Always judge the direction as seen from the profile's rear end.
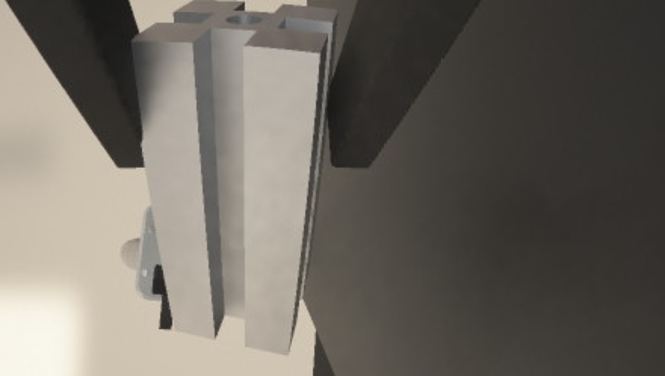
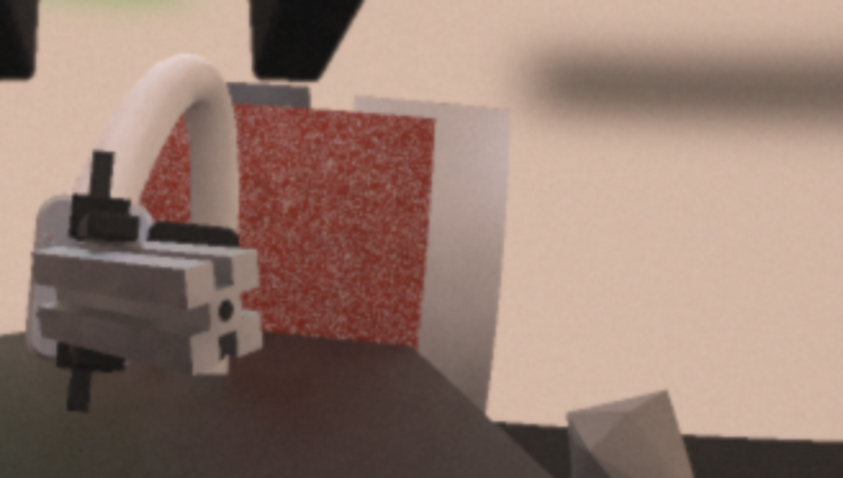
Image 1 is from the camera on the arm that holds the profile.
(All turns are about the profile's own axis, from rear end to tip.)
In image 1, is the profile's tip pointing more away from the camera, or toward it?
away
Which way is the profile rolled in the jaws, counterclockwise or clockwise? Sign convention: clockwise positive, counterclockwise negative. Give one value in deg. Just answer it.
15
